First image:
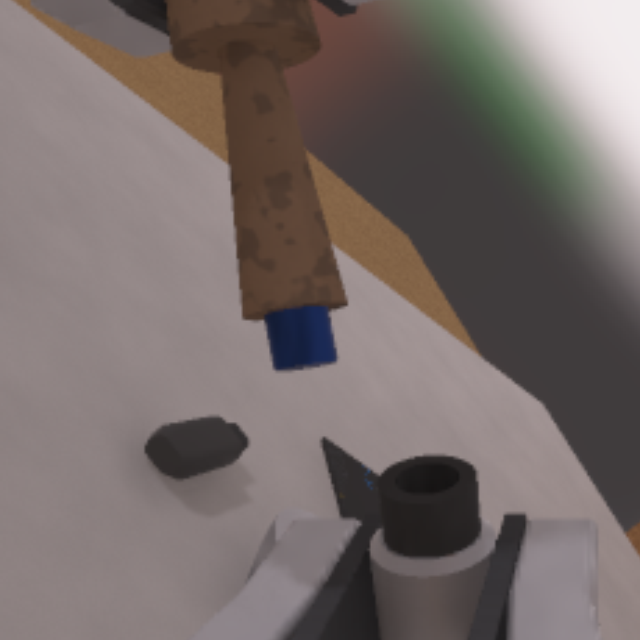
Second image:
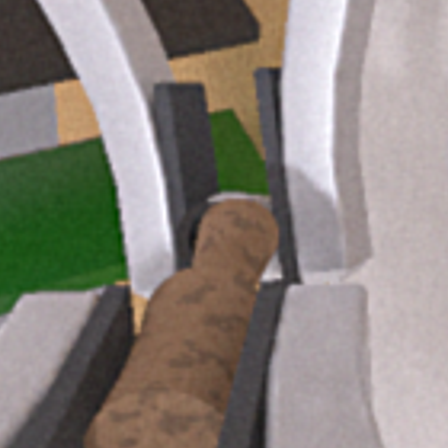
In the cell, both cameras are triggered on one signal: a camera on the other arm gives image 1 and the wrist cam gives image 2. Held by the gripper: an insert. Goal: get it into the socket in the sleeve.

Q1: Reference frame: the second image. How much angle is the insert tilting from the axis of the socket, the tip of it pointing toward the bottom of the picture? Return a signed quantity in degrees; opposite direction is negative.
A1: -22

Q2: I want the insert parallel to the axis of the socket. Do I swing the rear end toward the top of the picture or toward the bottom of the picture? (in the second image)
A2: Up

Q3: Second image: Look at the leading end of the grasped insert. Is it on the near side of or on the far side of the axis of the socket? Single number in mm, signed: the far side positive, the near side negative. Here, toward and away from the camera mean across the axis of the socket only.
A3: -10

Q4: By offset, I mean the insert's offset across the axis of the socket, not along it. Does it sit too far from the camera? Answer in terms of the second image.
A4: No.

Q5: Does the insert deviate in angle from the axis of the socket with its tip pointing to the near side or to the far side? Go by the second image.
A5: Far side

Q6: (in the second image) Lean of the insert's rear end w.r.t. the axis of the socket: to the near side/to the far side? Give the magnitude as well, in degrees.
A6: Near side, 15°

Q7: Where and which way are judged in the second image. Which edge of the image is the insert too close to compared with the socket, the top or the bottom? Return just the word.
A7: top

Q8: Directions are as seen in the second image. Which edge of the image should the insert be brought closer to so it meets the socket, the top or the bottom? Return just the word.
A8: bottom

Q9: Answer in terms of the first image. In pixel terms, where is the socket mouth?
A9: (427, 478)

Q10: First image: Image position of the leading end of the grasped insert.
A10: (306, 366)

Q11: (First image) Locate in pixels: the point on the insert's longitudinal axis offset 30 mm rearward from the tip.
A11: (247, 48)

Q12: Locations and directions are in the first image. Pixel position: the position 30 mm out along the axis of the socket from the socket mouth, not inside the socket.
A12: (400, 179)

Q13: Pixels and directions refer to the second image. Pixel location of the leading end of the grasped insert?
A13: (244, 218)

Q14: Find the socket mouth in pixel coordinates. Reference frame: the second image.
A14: (209, 237)

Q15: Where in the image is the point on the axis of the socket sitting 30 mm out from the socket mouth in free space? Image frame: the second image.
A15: (103, 236)

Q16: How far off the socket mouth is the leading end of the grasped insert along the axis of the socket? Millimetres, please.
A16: 13 mm

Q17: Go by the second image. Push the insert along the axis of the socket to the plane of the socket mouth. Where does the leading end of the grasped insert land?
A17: (279, 220)

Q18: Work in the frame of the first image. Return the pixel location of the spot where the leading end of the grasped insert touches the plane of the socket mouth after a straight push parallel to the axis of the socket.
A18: (323, 483)

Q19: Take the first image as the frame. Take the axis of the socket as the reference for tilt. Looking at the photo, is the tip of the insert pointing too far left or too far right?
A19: It's pointing too far right.

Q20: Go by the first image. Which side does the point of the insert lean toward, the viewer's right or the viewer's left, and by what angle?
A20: The viewer's right, 4°

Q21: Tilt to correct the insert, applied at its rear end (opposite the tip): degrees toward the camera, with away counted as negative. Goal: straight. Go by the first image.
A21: 26°
